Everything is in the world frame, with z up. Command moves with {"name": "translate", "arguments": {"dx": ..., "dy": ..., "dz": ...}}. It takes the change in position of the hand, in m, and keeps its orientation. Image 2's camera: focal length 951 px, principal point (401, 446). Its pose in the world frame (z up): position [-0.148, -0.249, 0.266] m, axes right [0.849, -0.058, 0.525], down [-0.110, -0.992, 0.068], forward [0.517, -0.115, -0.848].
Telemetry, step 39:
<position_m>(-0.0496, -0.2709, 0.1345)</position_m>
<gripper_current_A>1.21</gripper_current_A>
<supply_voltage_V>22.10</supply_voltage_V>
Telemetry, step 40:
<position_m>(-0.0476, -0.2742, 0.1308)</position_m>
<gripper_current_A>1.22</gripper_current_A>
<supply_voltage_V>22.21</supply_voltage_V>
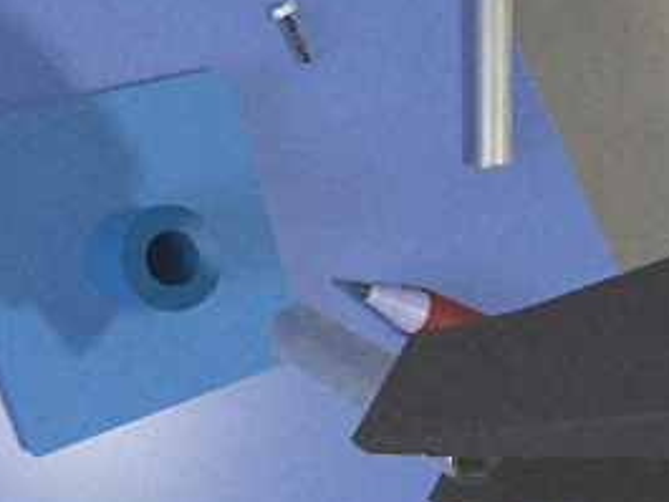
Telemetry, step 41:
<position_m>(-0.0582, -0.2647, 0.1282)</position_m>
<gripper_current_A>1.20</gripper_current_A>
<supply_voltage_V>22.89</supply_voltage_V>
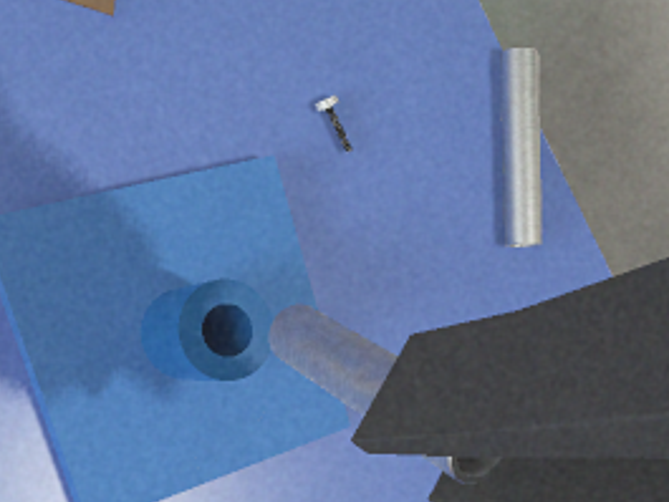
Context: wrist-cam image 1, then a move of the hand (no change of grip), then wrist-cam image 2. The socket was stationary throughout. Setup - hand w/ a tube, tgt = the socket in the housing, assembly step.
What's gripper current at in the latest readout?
1.20 A

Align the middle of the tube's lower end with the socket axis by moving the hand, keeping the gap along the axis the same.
{"name": "translate", "arguments": {"dx": 0.0016, "dy": 0.0021, "dz": 0.0000}}
